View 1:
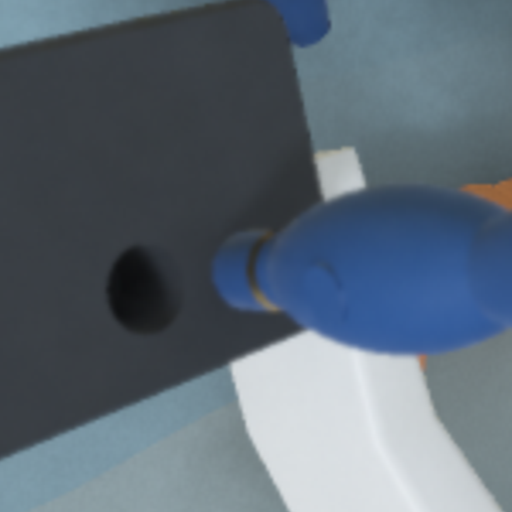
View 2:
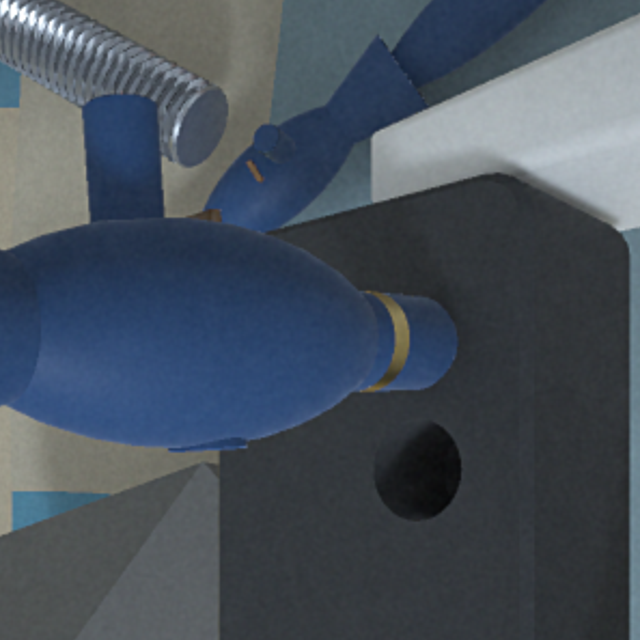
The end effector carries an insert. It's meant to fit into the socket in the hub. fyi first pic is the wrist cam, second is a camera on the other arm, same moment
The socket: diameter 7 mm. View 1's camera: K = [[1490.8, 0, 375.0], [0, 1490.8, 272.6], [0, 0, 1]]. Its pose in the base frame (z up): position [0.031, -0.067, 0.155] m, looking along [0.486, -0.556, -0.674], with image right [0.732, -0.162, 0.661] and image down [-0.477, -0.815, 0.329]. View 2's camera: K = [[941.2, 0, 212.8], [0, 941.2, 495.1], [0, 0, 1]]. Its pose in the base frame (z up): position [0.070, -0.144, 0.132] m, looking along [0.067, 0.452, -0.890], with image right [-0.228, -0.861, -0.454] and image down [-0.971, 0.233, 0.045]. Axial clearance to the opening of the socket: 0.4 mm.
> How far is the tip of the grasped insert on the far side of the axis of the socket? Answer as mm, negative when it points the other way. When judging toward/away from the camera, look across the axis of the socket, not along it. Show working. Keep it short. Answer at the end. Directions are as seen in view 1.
View 1: tip at [239, 270], socket at [146, 289]
View 2: tip at [426, 343], socket at [415, 470]
Let g be the gap along the axis, d the offset away from view 1's camera, and s the offset downward in view 1
s ≈ -1.8 mm
In view 1 it looks 7.2 mm out along the axis: 0.54 g + 0.84 d + 0.01 s = 7.2
In view 2 it looks -0.3 mm out along the axis: 0.54 g - 0.23 d - 0.81 s = -0.3
Solving: g = 0.3 mm, d = 8.4 mm
Answer: 8.4
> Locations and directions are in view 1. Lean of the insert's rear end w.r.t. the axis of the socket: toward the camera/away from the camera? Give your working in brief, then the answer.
If it were straight, the insert would be seen about 36° from end-on
It's seen about 31° from end-on
Its rear end leans 36 - 31 = 5° toward the camera, so its tip points away from the camera
Answer: Toward
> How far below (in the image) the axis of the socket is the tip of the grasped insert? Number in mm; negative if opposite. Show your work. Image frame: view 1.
Tip at [239, 270], socket at [146, 289]
Gap along the axis ≈ 0.4 mm
Pushed straight in, it lands at [236, 270]
Its miss has a component of 22.8 px up in the image
Scale that way ≈ 12.9 px/mm
Offset = 22.8 / 12.9 = 1.8 mm
Answer: -1.8
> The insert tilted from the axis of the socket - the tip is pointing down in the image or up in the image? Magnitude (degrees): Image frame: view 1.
1° down
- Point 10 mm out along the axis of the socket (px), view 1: [224, 293]
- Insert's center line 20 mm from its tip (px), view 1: [390, 269]
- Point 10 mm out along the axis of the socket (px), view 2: [324, 466]
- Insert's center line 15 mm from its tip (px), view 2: [270, 338]
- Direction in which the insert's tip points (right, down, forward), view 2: [0.74, -0.09, 0.67]
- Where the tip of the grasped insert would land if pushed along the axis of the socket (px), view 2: [429, 344]
